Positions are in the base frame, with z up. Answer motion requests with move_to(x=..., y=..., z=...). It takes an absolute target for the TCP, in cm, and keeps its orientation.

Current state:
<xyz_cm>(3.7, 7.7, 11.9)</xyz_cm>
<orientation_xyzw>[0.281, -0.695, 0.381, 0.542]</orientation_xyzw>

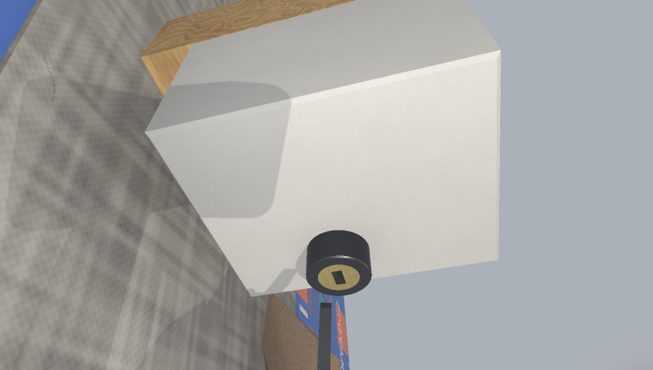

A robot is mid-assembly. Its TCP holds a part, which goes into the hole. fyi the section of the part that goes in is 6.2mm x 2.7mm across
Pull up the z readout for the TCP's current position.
11.9 cm
